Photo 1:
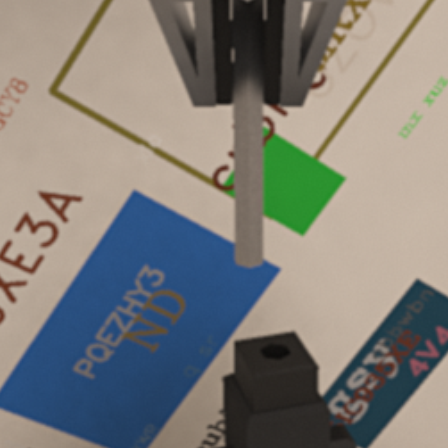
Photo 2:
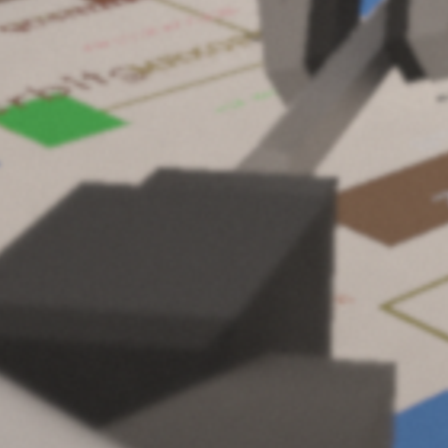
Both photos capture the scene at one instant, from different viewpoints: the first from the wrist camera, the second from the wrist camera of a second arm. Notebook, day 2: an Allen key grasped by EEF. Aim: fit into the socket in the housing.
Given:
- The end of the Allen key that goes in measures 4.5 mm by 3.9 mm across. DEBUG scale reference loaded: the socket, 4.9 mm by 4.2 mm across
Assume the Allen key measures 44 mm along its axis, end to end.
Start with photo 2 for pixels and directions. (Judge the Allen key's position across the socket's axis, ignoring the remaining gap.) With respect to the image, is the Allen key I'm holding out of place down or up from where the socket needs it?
down

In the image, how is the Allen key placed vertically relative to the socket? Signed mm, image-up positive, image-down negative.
-1 mm

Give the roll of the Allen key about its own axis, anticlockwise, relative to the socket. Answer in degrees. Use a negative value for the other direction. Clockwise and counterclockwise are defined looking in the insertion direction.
-16

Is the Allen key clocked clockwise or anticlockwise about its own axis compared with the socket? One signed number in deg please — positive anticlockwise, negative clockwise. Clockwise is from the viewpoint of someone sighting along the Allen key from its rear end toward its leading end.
-16

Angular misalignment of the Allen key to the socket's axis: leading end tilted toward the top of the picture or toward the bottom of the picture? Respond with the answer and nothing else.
Down

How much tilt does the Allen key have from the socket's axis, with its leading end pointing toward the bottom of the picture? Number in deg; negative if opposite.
2

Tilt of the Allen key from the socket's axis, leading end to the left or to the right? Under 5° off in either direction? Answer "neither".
neither
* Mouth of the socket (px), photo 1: (275,351)
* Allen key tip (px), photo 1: (249,261)
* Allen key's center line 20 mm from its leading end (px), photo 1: (248,126)
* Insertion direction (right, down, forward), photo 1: [0.01, 0.88, 0.48]
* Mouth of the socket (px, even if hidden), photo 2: (247,265)
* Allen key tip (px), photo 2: (264,182)
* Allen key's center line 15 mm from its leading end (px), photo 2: (330,102)
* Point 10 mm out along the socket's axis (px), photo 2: (299,202)
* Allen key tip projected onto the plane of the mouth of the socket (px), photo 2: (180,275)
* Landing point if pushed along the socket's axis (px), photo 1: (250,352)

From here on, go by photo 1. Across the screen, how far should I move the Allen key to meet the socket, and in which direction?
4 mm to the right
